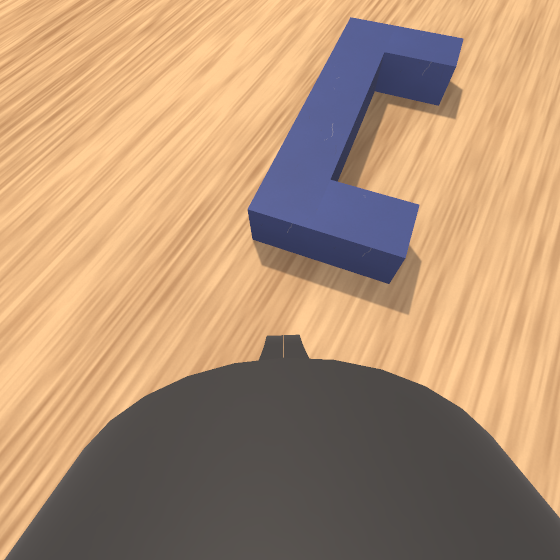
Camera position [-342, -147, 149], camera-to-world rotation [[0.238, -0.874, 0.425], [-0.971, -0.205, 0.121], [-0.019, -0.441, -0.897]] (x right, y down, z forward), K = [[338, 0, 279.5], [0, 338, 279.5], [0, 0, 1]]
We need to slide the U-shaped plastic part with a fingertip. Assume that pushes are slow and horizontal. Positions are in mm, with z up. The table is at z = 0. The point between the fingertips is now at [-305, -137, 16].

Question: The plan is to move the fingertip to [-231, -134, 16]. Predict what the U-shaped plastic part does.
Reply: It slides along with almost no turn.

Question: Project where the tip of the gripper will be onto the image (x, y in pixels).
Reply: [311, 196]
